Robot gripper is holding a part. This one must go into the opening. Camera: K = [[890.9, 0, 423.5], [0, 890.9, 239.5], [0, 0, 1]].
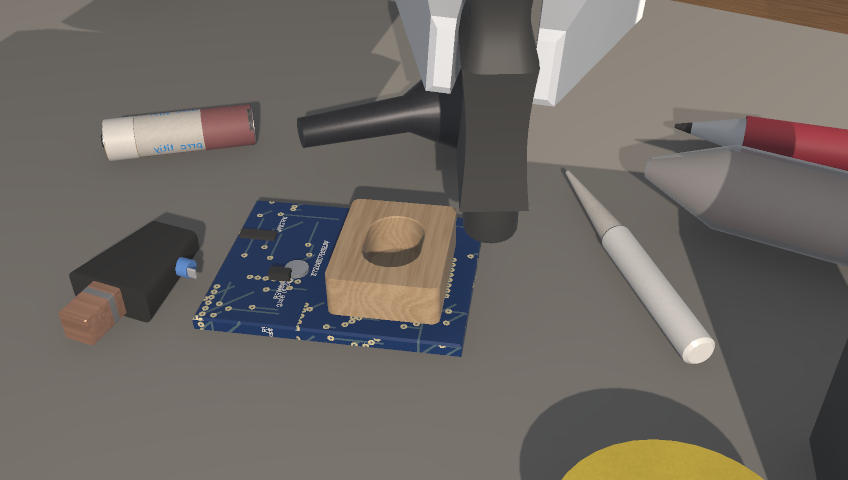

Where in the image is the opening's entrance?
(393, 240)
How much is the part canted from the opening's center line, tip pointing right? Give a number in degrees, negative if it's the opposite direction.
0
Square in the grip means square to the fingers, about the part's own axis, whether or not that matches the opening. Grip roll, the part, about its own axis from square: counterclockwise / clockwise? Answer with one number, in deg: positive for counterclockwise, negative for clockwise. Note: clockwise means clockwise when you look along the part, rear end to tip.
+9
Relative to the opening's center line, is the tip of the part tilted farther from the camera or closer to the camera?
farther
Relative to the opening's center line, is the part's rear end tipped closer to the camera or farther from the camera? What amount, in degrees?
closer, 3 degrees
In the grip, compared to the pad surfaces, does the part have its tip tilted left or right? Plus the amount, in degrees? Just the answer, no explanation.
right, 3 degrees
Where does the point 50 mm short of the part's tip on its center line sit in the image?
(497, 28)
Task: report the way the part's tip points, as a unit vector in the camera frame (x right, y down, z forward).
[0.01, 0.76, 0.65]
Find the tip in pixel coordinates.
(489, 218)
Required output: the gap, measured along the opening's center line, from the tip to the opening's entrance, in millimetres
20.1 mm
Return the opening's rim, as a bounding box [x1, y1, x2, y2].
[362, 216, 424, 266]
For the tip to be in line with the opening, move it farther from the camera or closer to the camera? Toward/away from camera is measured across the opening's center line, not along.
farther
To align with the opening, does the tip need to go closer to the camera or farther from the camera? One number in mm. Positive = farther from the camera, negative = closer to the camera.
+17.4
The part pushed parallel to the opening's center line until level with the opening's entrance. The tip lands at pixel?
(486, 282)
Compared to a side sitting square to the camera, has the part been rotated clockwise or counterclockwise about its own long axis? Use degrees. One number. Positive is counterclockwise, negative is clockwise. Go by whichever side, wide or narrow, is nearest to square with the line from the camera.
+5
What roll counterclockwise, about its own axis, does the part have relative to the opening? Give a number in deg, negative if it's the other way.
+9
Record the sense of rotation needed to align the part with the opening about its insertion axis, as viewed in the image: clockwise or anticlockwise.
clockwise
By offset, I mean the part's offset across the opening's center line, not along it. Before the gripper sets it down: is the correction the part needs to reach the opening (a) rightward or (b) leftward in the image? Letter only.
b
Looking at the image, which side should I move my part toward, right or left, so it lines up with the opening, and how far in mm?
Left, 24.4 mm
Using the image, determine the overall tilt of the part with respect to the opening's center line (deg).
3 degrees
